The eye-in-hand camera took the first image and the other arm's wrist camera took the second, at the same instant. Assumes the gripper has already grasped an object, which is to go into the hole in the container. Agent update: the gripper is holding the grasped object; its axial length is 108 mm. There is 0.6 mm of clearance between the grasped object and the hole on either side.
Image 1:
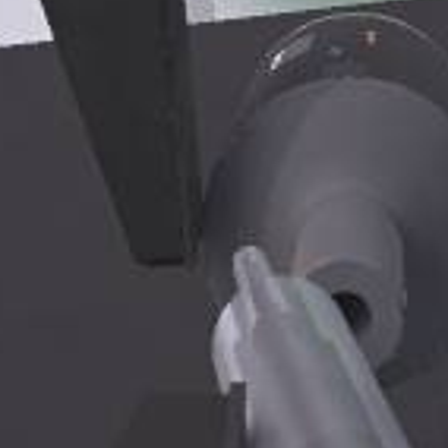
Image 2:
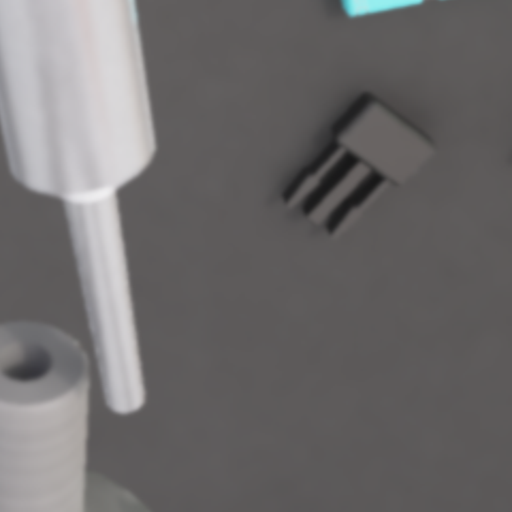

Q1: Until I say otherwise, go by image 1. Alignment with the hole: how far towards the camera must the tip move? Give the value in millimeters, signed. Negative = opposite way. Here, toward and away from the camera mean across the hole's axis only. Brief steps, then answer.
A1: Image 1: tip at [249, 263], hole at [345, 318]
Image 2: tip at [125, 398], hole at [24, 361]
Let g be the gap along the axis, d the offset away from image 1's camera, and s the offset to the right in image 1
s ≈ -9.8 mm
In image 1 it looks -4.2 mm out along the axis: 0.3 g + 0.95 d + 0.09 s = -4.2
In image 2 it looks -2.9 mm out along the axis: 0.75 g + 0.64 d + 0.17 s = -2.9
Solving: g = 1.8 mm, d = -4.1 mm
Answer: -4.1
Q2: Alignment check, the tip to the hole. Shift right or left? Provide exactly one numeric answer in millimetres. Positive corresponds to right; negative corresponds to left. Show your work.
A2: Tip at [249, 263], hole at [345, 318]
Gap along the axis ≈ 1.8 mm
Pushed straight in, it lands at [250, 257]
Its miss has a component of 102.9 px left
Scale that way ≈ 10.48 px/mm
Offset = 102.9 / 10.48 = 9.8 mm
Answer: +9.8
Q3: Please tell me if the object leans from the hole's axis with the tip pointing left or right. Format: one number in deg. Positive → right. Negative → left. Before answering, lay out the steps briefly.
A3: Tip at [249, 263]
30 mm back along its center line: [289, 371]
If it were straight, that would be at [218, 375]
The difference has a component of 69.4 px right
At about 13.04 px/mm, that's 69.4 / 13.04 = 5.3 mm
Its tail end leans asin(5.3 / 30) = 10° that way, so its tip points left
Answer: -10
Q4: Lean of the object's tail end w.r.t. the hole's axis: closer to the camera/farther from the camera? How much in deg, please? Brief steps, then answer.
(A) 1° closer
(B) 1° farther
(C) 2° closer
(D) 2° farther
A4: Tip at [249, 263]
30 mm back along its center line: [289, 371]
If it were straight, that would be at [218, 375]
The difference has a component of 14.4 px closer to the camera
At about 13.49 px/mm, that's 14.4 / 13.49 = 1.1 mm
Its tail end leans asin(1.1 / 30) = 2° that way, so its tip points farther from the camera
Answer: C
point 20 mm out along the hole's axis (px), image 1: [340, 395]
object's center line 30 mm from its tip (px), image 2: [69, 84]
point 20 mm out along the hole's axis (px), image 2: [26, 171]
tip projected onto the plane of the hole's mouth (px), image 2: [124, 415]
